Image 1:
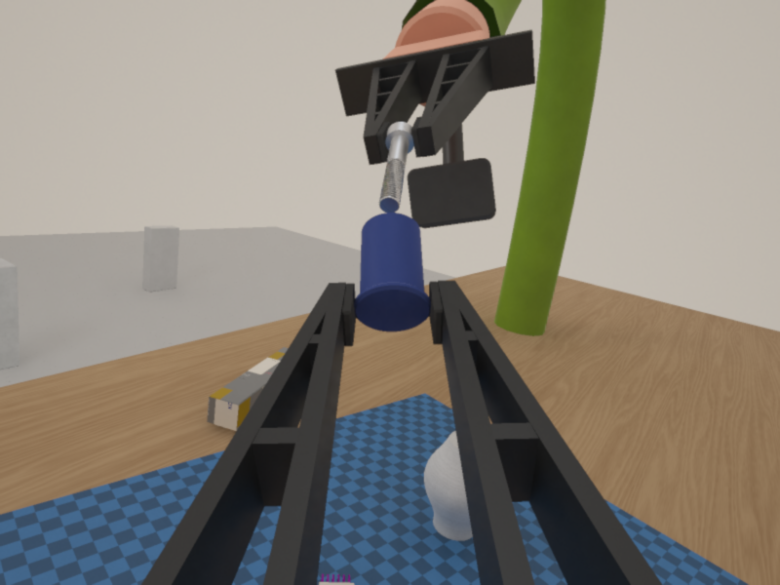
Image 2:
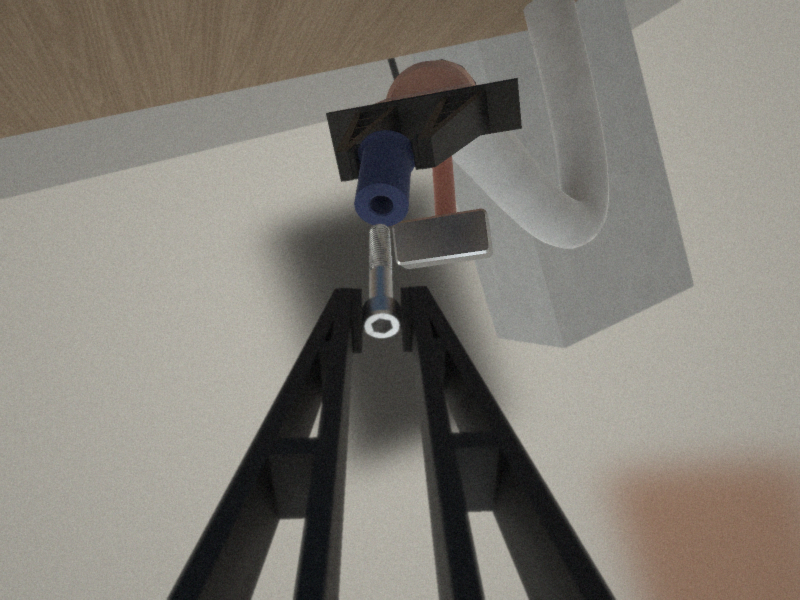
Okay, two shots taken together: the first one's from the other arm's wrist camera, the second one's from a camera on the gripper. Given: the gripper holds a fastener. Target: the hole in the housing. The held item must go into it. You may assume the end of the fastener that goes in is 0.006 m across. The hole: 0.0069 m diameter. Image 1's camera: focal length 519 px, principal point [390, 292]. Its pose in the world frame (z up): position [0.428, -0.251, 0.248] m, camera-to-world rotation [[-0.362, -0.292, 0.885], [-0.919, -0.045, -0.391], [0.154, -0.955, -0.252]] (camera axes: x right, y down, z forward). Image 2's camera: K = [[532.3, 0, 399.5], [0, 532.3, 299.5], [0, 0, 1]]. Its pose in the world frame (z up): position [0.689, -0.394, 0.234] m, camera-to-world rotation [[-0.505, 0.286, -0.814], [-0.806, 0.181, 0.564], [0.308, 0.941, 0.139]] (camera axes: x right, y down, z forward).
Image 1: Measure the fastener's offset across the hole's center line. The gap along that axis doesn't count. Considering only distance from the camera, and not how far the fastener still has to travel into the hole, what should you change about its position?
Move it farther from the camera
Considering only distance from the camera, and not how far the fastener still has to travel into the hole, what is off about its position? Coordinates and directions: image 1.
It is too close to the camera
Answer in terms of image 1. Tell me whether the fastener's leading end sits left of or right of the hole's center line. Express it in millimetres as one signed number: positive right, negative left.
0
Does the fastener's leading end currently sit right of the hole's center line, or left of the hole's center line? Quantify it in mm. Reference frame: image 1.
0 mm
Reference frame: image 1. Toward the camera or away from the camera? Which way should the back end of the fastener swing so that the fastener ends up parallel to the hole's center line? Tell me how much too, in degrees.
5° toward
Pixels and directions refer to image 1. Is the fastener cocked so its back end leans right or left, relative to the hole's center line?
Right
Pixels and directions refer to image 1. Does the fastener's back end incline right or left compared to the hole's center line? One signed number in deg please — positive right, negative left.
7
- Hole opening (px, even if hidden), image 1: [390, 234]
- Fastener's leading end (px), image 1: [389, 205]
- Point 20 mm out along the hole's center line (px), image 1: [389, 184]
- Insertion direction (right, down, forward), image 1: [0.01, 0.79, -0.61]
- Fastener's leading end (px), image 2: [379, 231]
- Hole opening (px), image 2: [381, 205]
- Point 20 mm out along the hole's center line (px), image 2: [375, 253]
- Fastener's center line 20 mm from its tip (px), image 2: [380, 276]
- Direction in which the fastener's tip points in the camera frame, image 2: [-0.04, -0.68, 0.74]
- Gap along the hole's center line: 9 mm
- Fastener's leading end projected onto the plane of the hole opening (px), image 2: [382, 211]
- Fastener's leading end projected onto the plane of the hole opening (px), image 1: [389, 228]
